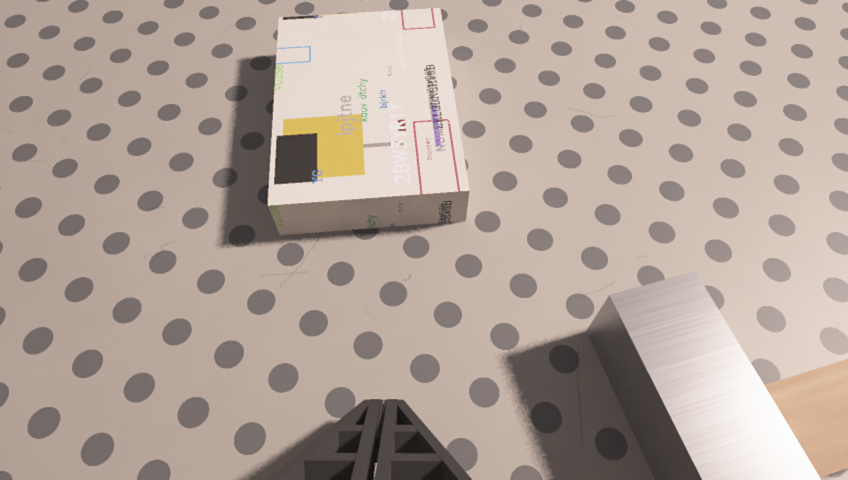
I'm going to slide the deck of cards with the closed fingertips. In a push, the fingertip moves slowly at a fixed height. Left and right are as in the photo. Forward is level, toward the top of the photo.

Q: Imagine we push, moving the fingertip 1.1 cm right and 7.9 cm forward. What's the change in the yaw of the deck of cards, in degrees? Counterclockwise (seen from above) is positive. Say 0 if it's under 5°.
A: 12

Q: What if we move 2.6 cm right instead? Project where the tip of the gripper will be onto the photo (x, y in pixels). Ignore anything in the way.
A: [489, 410]

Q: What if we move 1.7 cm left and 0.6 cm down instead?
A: [321, 417]

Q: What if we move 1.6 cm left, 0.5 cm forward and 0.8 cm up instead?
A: [318, 381]

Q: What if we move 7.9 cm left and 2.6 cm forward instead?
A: [95, 314]

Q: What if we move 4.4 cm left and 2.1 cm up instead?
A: [175, 385]
